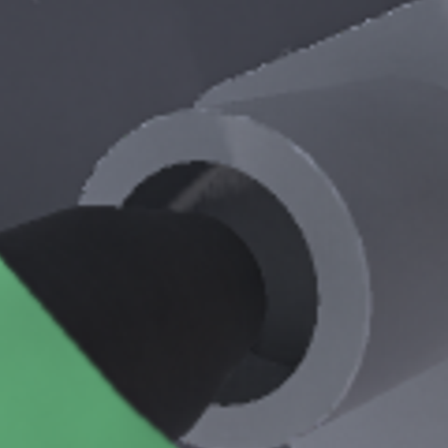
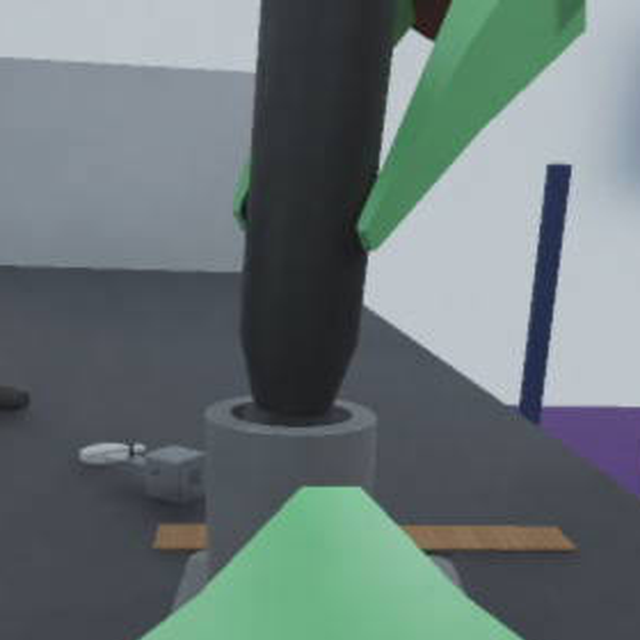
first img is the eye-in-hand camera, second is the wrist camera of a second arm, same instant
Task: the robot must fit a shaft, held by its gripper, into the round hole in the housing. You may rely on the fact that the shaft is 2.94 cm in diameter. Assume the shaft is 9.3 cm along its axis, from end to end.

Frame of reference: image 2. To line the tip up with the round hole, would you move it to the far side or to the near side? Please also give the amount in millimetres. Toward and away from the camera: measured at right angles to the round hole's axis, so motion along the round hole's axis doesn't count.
far side, 0.1 mm
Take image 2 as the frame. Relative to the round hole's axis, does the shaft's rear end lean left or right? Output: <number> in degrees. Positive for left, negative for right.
-4
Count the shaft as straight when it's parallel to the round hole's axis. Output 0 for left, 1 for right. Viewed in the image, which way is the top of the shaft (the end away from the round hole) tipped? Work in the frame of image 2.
1
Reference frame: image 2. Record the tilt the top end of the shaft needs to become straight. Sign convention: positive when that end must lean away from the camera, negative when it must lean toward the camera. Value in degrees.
3°
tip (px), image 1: (196, 288)
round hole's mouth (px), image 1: (204, 285)
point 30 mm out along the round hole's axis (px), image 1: (49, 337)
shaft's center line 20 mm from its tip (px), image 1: (94, 335)
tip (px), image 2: (292, 405)
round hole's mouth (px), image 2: (291, 412)
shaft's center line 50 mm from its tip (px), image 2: (311, 194)
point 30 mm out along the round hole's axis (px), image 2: (294, 290)
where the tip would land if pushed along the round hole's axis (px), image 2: (292, 412)
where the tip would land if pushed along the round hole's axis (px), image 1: (204, 286)
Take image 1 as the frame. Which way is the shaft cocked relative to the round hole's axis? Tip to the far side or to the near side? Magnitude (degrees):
near side, 3°
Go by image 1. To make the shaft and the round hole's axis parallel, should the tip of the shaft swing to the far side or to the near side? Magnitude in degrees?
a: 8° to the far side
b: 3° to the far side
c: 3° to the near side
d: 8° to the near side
b
